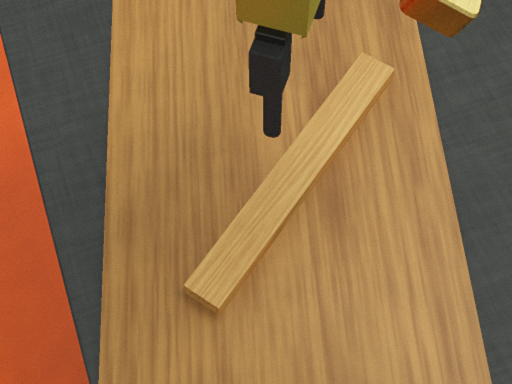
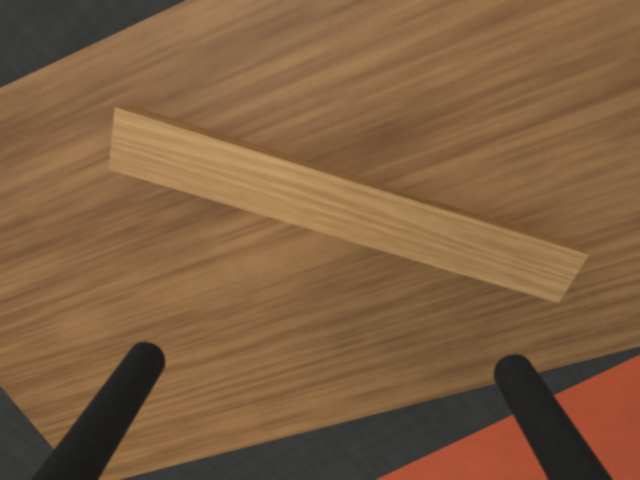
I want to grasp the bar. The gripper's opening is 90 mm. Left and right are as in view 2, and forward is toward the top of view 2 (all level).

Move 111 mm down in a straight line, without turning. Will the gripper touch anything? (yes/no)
yes
